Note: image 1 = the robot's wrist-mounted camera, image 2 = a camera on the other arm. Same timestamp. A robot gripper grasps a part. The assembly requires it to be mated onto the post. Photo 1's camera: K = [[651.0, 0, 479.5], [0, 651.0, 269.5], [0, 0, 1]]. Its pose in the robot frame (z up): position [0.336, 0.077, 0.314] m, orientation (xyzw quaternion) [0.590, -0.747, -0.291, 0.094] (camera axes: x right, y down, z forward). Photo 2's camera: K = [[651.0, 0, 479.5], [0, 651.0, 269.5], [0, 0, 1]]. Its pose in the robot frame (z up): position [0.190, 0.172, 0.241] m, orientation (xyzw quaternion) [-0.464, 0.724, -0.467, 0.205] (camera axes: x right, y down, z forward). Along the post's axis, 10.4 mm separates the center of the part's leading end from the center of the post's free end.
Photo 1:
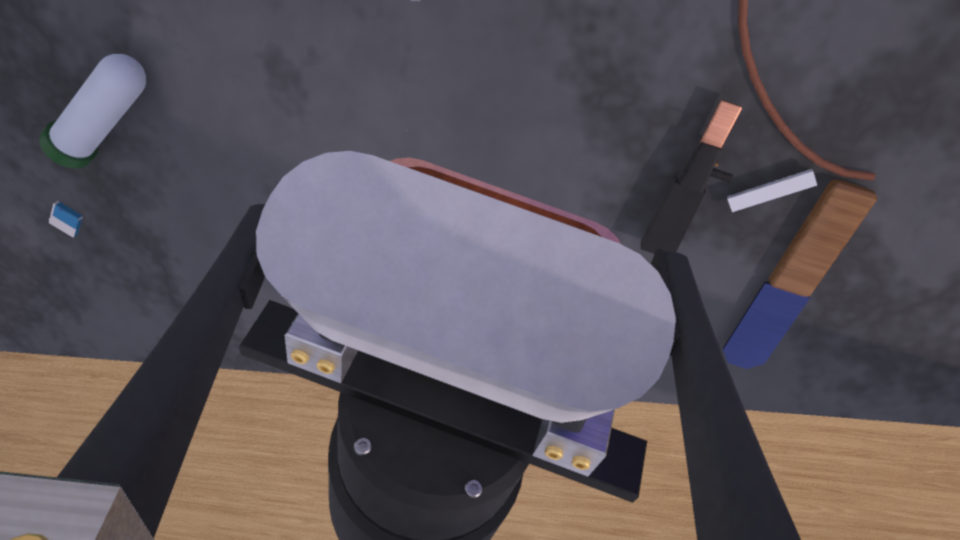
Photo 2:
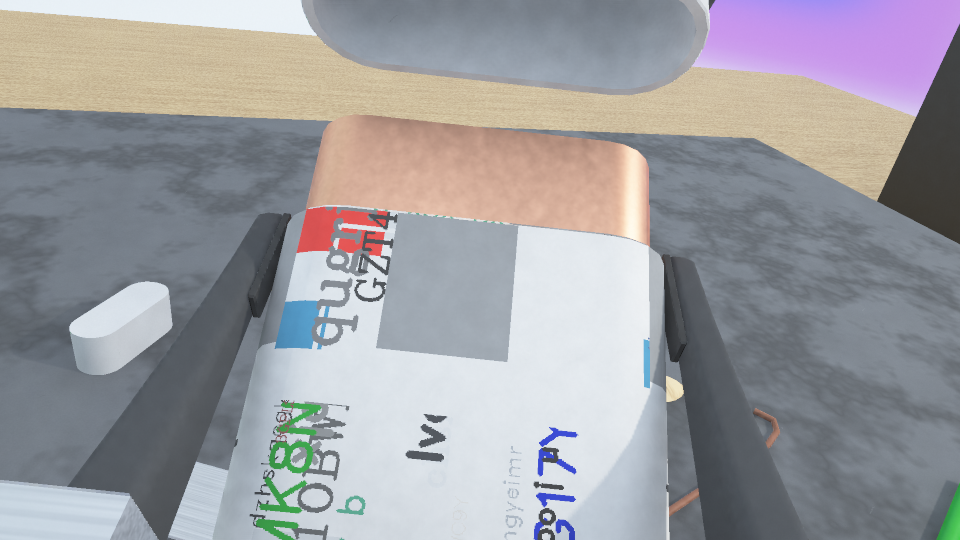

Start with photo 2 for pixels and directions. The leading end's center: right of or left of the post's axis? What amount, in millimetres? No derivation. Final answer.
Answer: 0.5 mm right
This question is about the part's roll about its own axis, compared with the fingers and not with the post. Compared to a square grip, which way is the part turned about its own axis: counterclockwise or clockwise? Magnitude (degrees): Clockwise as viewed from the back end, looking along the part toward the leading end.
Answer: 14 degrees clockwise
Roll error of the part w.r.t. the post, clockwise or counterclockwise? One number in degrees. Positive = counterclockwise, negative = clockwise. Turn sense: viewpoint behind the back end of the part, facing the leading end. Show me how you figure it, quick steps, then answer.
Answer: Across its leading end, its midline runs from (302, 7) to (701, 51)
Matched to the post, that would run from (302, 7) to (701, 51)
So it's rolled about 0°
Answer: 0
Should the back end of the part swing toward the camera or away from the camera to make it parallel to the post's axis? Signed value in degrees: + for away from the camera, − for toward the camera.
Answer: 0
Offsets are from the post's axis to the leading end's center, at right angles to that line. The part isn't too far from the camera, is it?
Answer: No, it isn't.
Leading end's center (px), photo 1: (461, 313)
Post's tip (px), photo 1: (492, 232)
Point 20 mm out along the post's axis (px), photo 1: (501, 192)
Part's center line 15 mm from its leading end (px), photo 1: (463, 291)
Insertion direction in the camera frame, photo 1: [-0.05, 0.29, 0.96]
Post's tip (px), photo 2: (485, 161)
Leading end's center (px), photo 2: (502, 29)
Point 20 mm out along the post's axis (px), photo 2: (495, 69)
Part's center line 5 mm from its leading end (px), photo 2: (505, 4)
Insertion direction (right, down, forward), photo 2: [-0.09, 0.91, -0.40]
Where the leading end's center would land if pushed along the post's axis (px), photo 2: (496, 85)
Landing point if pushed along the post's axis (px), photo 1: (459, 325)
